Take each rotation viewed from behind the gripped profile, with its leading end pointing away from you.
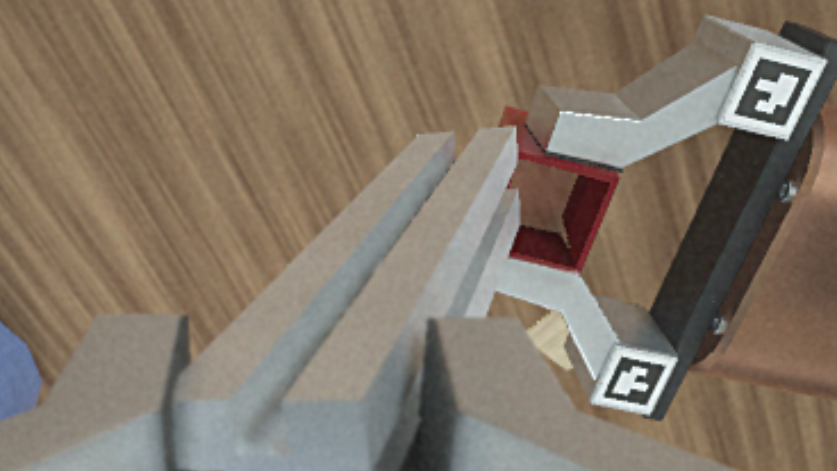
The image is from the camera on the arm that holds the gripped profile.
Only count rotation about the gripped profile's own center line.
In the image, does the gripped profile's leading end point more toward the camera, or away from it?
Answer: away

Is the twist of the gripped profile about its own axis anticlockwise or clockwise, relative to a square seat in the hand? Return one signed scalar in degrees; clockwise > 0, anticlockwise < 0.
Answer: -9
